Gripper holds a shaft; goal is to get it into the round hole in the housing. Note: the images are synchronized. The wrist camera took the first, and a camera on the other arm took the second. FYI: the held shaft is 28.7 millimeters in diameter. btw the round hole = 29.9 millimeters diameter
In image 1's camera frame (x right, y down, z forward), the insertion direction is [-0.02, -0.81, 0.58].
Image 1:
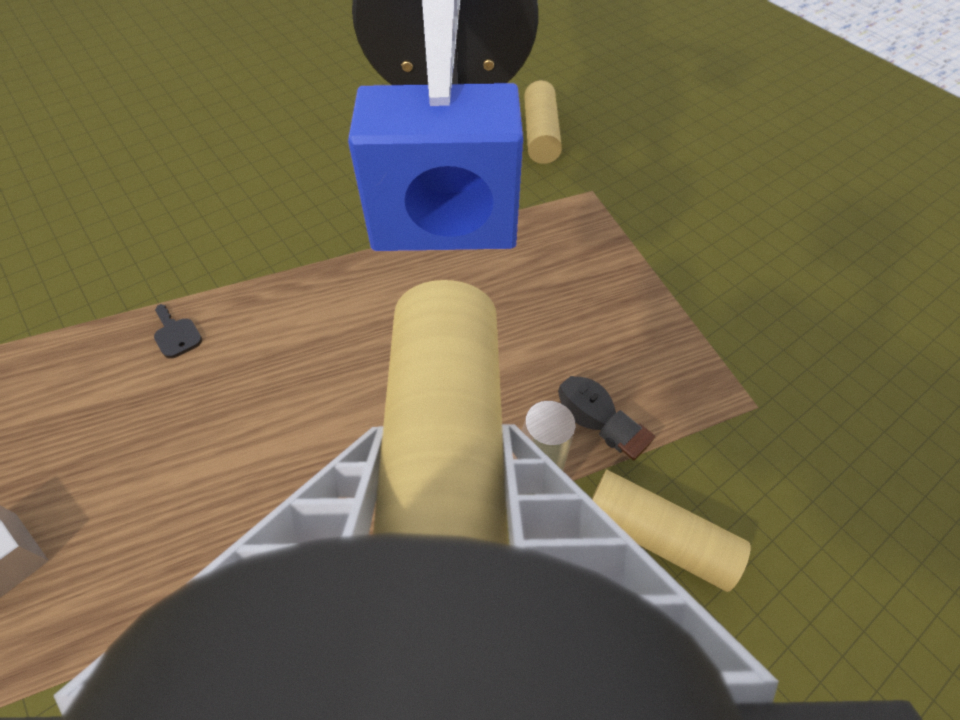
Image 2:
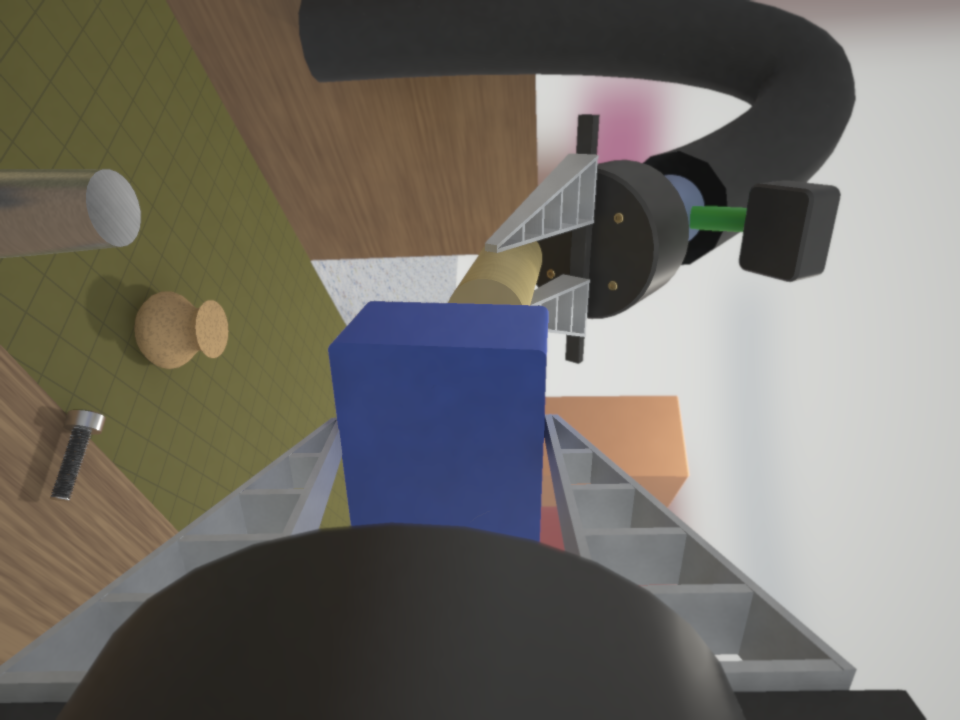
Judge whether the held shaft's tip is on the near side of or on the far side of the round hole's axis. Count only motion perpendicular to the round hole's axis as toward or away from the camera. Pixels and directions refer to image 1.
near side
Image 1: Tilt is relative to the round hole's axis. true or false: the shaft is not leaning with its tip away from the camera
false
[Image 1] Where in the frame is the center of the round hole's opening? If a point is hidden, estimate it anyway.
(449, 203)
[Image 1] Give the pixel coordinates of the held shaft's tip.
(445, 316)
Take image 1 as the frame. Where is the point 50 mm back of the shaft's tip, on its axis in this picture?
(442, 478)
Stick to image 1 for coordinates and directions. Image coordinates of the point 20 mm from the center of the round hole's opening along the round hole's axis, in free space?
(448, 245)
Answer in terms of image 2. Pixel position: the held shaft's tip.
(484, 317)
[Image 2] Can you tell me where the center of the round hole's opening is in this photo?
(454, 382)
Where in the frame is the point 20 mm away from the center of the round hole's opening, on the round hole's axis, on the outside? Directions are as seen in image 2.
(465, 352)
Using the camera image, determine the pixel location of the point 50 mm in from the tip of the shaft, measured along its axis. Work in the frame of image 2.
(503, 276)
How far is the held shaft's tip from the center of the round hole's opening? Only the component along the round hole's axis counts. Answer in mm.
51.7 mm
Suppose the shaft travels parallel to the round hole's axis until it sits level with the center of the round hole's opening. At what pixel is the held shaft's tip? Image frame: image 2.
(464, 383)
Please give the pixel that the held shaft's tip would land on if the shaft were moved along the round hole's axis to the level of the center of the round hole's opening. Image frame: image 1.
(448, 197)
